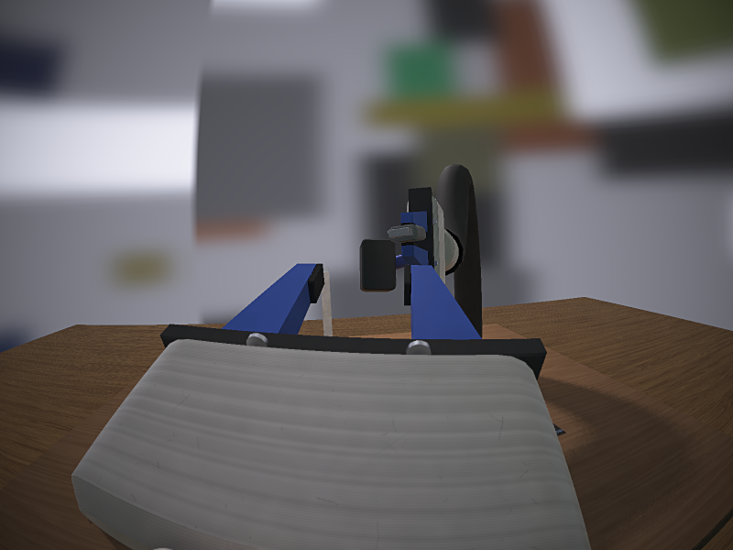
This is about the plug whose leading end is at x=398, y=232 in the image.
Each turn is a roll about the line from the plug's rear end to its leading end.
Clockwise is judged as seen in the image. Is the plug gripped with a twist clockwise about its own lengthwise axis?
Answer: No
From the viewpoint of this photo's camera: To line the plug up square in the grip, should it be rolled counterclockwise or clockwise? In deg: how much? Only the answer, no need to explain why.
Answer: Clockwise, 6 deg
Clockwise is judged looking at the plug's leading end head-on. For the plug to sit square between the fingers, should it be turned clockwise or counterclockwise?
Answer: Clockwise
